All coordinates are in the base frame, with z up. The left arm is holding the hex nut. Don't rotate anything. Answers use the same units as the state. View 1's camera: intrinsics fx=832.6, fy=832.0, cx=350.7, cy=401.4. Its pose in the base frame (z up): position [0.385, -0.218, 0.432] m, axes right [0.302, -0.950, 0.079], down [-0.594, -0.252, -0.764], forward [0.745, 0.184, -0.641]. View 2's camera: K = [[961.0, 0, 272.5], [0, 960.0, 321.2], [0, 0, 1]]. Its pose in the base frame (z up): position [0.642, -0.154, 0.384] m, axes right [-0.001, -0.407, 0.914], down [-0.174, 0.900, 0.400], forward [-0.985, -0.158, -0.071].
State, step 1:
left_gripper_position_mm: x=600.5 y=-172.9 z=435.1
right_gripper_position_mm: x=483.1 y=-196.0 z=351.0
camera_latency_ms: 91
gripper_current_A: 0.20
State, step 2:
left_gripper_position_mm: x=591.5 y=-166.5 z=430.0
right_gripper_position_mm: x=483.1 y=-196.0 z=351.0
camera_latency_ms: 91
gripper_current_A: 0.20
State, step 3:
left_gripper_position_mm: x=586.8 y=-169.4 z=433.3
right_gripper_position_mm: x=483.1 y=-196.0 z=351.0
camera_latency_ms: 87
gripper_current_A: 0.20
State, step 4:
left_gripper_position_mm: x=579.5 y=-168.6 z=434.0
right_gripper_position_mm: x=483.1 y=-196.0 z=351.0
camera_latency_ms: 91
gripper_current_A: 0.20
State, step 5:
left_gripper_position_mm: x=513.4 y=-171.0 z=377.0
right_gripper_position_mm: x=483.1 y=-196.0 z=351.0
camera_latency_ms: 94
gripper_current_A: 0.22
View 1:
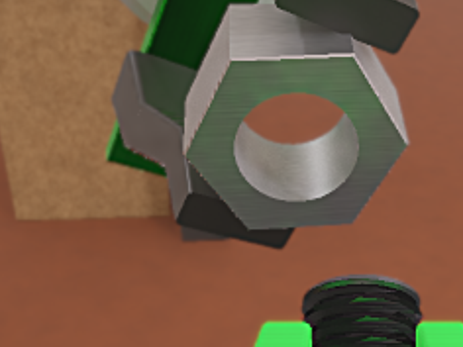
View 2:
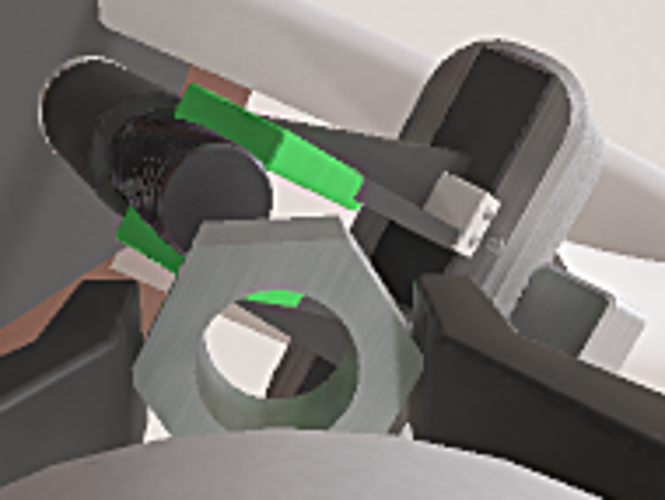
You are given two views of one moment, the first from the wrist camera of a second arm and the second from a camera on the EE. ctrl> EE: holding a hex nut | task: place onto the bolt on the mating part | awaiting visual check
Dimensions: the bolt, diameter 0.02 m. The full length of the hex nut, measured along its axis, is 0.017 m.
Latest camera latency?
94 ms
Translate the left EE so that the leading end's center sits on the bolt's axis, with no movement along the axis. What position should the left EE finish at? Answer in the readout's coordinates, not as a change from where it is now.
x=520.1 y=-180.3 z=372.4
